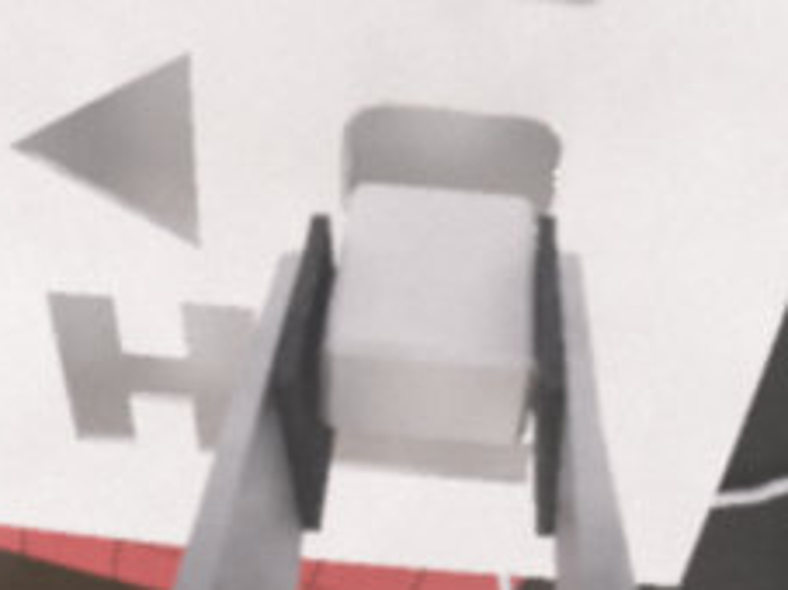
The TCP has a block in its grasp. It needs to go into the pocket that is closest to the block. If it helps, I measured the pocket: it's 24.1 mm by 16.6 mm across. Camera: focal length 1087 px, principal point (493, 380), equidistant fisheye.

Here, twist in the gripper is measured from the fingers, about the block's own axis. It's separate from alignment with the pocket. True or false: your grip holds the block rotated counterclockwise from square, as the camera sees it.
False

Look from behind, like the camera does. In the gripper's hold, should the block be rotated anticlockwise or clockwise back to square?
It should be rotated anticlockwise by 6 degrees.

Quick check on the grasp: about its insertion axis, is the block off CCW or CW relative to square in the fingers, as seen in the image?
CW

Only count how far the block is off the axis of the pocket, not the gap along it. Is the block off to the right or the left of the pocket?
It's off to the left.

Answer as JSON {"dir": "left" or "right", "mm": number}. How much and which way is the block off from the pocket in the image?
{"dir": "left", "mm": 1.0}
